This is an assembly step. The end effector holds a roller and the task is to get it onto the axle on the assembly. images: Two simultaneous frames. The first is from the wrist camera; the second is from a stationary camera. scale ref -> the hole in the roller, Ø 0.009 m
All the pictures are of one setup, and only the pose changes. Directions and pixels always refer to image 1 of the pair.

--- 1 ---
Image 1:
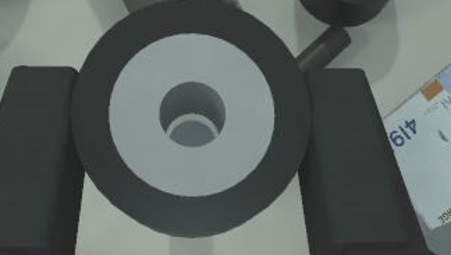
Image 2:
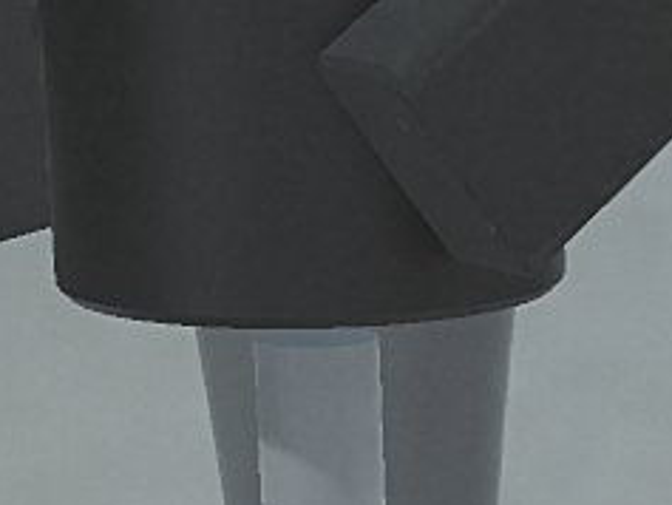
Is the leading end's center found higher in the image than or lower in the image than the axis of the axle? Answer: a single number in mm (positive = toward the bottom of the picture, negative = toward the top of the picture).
0
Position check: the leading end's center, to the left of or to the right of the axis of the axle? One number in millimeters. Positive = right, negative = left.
0
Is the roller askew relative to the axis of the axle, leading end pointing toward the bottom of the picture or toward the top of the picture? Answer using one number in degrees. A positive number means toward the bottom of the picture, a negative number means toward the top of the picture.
0
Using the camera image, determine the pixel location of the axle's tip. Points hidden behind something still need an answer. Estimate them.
(192, 143)
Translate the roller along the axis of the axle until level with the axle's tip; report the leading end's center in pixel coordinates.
(192, 143)

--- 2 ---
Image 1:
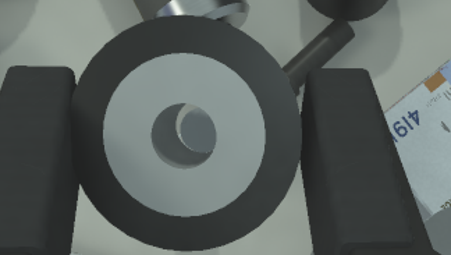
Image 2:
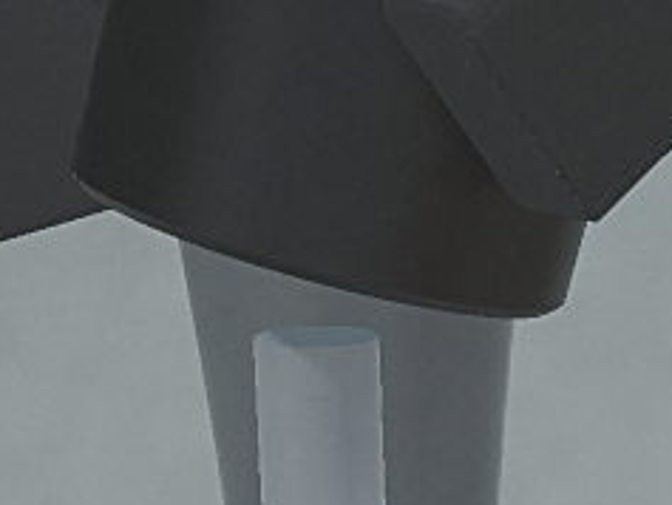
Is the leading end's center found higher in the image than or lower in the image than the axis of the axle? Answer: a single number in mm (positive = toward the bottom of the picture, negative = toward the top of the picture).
0
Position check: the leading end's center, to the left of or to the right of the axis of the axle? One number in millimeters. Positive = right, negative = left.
0
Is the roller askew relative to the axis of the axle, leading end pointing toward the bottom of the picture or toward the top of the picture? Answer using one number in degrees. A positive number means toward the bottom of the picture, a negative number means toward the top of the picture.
-15
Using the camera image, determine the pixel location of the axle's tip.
(203, 129)
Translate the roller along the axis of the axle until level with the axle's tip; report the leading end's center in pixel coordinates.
(202, 132)

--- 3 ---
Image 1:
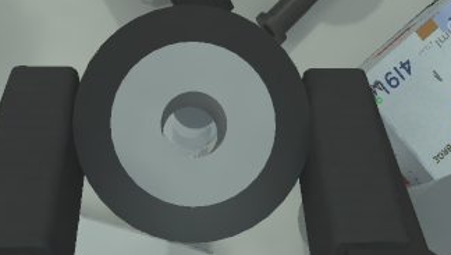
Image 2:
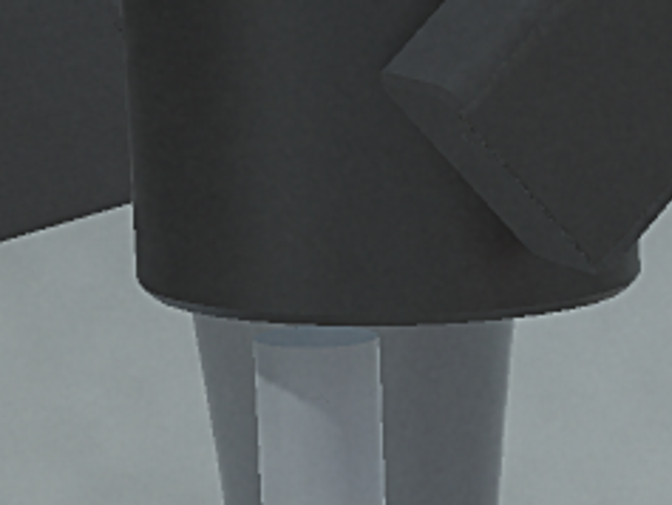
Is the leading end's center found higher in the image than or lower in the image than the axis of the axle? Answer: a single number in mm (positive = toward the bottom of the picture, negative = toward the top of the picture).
+5
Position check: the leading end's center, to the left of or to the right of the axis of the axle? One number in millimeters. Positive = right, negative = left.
-1
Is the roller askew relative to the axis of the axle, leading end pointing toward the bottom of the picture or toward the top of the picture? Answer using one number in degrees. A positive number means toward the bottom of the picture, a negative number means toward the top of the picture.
0
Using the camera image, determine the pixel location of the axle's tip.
(195, 105)
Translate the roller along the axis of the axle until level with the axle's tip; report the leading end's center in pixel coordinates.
(189, 135)

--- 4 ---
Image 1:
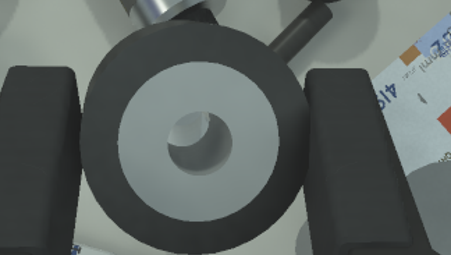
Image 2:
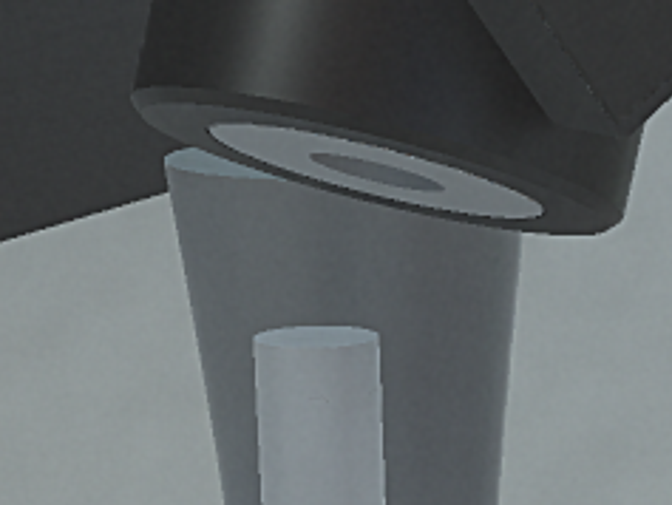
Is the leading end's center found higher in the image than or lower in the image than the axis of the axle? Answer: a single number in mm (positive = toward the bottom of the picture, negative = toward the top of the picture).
+5
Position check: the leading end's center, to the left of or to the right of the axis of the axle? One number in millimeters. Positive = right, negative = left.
0
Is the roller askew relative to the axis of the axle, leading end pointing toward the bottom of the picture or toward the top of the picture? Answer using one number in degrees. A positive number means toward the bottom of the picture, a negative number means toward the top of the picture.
-20
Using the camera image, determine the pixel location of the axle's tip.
(181, 103)
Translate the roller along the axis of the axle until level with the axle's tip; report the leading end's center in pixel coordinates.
(183, 130)
